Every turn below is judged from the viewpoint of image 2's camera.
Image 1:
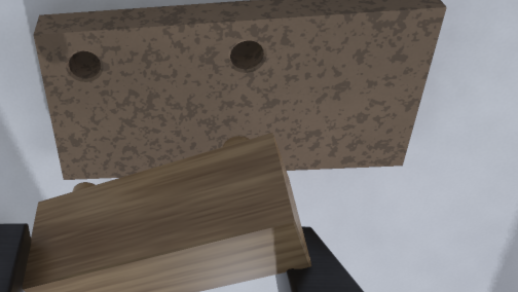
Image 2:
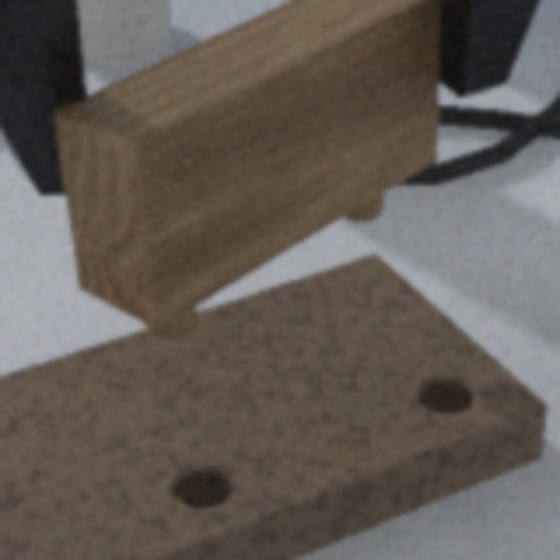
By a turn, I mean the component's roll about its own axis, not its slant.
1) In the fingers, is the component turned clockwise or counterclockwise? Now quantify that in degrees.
22 deg counterclockwise
